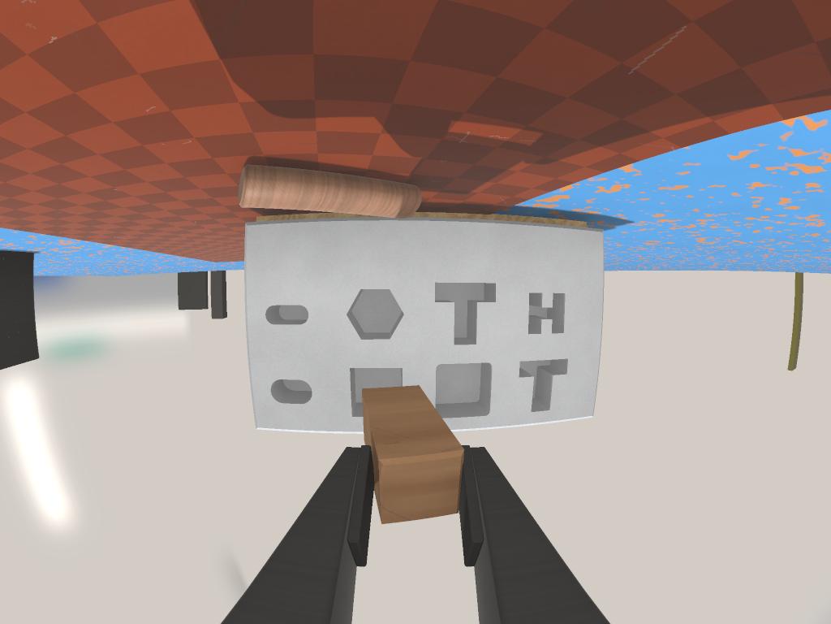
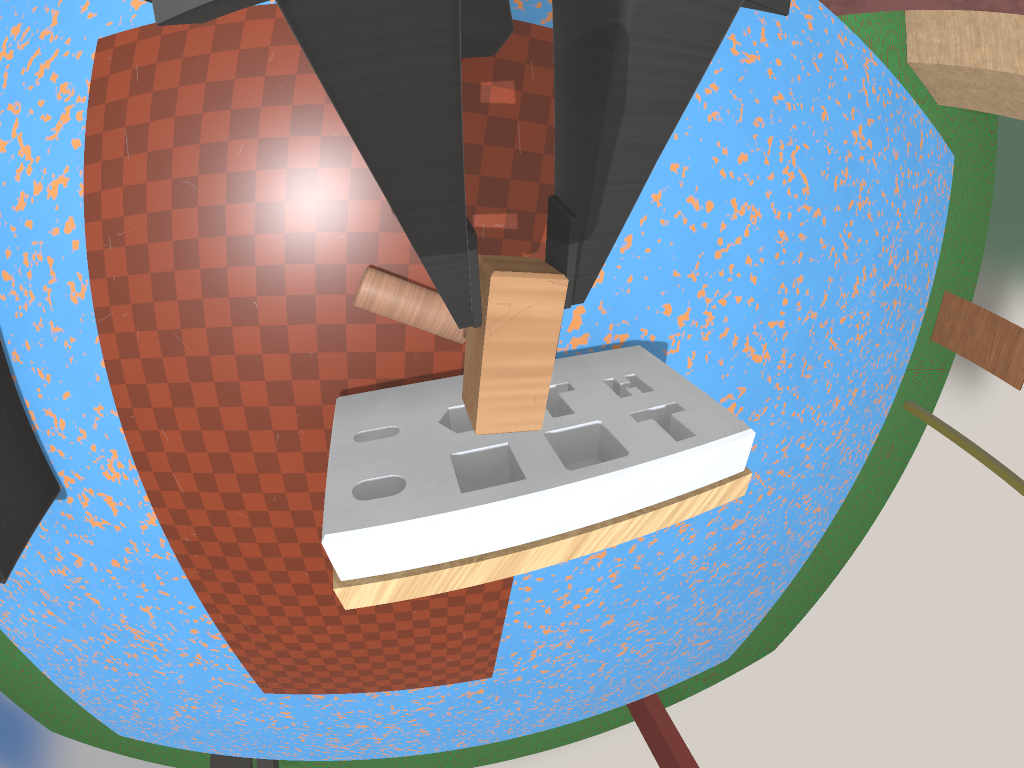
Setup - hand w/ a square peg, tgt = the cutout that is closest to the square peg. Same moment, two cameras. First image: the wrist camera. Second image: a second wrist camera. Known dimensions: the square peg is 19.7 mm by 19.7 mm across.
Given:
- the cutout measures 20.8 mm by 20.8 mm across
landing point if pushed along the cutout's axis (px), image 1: (390, 395)
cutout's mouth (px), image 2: (486, 466)
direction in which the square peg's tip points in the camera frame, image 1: [-0.22, -0.14, 0.96]
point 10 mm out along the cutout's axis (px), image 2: (483, 441)
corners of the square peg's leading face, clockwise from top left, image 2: (465, 402), (518, 399), (536, 430), (477, 435)
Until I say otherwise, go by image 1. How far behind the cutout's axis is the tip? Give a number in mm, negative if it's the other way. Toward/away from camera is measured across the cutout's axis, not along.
0.5
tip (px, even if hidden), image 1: (390, 412)
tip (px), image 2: (499, 416)
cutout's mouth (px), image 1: (376, 393)
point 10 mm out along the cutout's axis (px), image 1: (375, 401)
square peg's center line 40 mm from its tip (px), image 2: (516, 287)
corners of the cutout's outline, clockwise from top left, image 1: (349, 368), (402, 367), (402, 416), (352, 416)
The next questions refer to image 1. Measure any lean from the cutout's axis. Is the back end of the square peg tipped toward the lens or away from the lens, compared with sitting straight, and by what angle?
Away from the lens, 3°
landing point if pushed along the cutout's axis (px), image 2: (503, 464)
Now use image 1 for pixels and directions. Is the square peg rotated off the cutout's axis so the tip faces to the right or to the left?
left
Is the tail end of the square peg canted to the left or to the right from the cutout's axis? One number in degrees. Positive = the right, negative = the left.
9
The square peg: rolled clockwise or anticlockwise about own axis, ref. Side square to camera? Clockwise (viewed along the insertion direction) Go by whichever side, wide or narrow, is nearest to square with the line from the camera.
clockwise
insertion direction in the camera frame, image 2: [0.04, 0.88, 0.47]
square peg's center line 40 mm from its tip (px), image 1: (416, 476)
